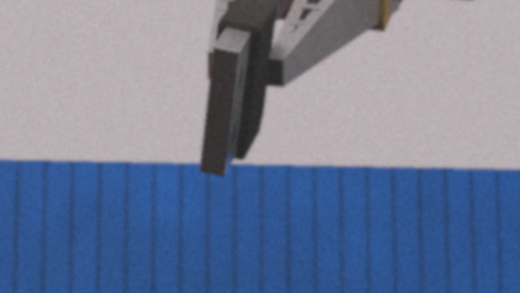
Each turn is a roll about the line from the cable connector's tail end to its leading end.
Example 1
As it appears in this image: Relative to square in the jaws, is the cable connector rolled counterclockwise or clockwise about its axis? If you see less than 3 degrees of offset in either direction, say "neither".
Clockwise
